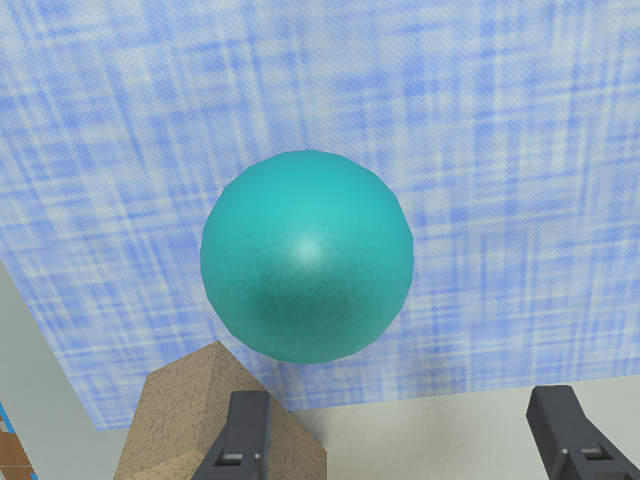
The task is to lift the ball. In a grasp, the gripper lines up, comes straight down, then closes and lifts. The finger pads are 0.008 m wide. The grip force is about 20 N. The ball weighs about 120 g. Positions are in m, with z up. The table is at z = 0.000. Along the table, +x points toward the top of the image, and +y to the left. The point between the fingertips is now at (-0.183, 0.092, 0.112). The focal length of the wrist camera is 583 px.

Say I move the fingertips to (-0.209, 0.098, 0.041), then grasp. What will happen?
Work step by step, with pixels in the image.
Open fingertips: (271, 294) and (434, 290)
Their height above the table: 0.041 m
Way in: a finger hits the ball at (261, 339).
Answer: A finger hits the ball on the way in.

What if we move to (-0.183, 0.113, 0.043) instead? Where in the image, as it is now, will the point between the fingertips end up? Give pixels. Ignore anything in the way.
(310, 233)
